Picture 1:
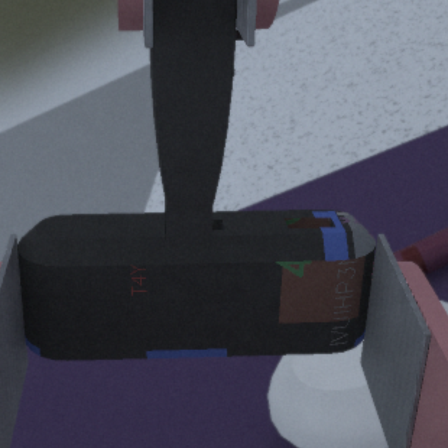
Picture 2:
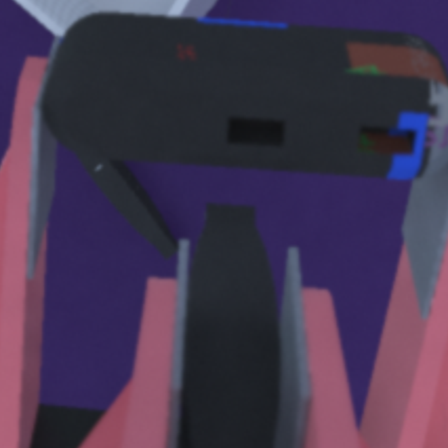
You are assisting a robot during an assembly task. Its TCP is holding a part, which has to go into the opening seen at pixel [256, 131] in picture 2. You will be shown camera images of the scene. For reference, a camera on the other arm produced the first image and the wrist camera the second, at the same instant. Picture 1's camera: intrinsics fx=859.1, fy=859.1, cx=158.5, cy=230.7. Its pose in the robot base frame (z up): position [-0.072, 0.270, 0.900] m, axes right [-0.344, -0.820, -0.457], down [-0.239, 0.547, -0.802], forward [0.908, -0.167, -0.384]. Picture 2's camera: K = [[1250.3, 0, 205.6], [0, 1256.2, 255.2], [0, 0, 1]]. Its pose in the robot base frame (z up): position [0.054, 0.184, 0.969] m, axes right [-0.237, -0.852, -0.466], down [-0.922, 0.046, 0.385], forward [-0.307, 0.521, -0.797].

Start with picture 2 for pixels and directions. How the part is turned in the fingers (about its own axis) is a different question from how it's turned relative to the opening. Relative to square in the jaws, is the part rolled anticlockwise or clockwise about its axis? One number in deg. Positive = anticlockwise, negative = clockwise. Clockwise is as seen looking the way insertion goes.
0.0
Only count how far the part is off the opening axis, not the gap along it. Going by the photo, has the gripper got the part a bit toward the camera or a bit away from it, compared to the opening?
A bit away from the camera, 8.3 mm.
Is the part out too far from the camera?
Yes
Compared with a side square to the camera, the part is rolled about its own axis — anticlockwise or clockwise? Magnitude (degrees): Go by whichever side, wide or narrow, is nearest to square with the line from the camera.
Clockwise, 4.3 degrees
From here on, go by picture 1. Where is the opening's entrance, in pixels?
(199, 225)
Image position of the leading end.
(188, 239)
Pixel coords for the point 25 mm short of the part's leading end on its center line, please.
(191, 20)
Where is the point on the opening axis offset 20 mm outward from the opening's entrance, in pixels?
(203, 67)
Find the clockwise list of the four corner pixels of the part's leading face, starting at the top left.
(165, 235), (210, 234), (212, 244), (166, 245)
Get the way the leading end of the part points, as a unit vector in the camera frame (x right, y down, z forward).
[0.00, 0.89, 0.45]
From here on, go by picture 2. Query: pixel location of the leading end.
(229, 213)
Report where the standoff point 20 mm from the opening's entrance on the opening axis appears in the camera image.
(259, 222)
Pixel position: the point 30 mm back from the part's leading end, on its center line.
(229, 379)
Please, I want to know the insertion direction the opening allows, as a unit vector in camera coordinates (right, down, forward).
[0.02, -0.49, 0.87]
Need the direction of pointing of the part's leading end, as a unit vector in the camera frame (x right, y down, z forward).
[0.02, -0.50, 0.86]
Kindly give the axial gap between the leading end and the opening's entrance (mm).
2.3 mm
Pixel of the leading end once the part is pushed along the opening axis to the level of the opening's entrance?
(229, 203)
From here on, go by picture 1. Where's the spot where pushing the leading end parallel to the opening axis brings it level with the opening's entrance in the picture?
(188, 257)
